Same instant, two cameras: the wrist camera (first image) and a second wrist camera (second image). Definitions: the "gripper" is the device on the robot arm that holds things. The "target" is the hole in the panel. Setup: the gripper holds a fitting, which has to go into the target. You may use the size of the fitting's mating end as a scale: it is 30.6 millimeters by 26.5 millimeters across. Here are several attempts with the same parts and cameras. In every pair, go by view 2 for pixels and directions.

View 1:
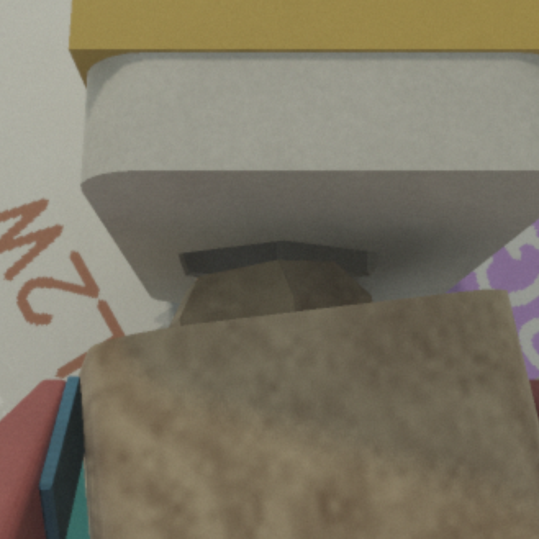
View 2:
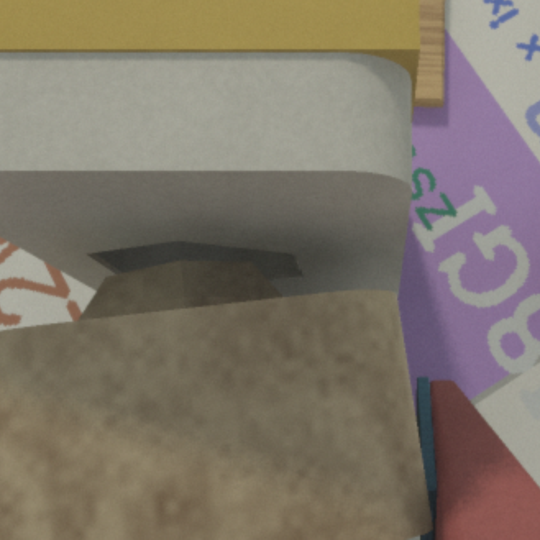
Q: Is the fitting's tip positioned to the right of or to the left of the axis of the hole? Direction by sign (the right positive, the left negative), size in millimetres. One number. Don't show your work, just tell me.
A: -3

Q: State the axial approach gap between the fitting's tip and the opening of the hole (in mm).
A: 2

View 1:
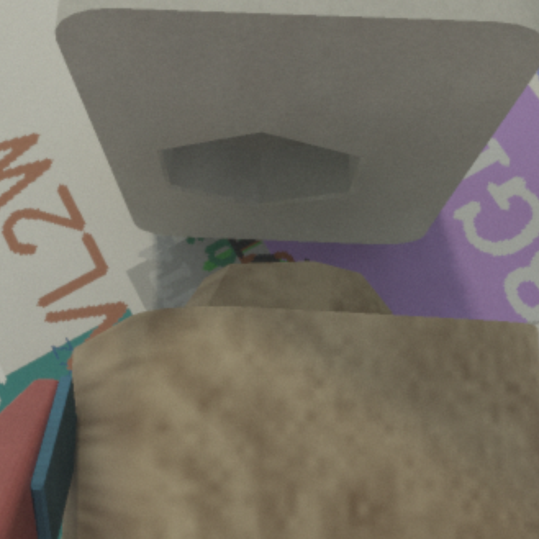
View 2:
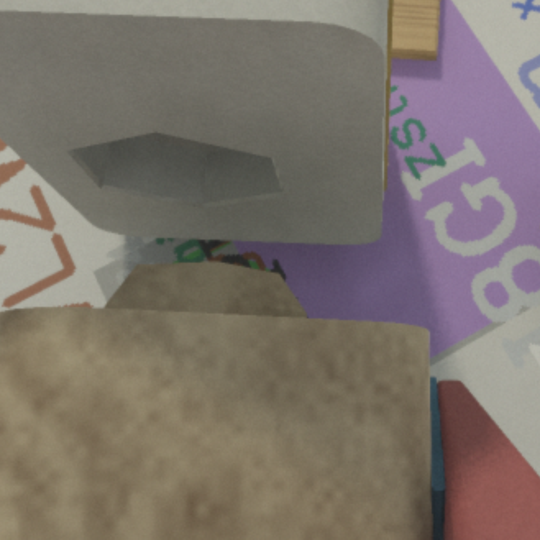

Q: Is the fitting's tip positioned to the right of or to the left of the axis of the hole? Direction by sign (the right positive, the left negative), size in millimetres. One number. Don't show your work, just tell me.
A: 5

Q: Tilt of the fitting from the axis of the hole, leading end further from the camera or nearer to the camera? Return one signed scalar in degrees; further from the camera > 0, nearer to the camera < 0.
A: -2

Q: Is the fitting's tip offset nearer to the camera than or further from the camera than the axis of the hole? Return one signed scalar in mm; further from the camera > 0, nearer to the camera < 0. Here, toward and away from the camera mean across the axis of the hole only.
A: 4

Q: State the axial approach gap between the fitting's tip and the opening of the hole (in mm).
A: 13
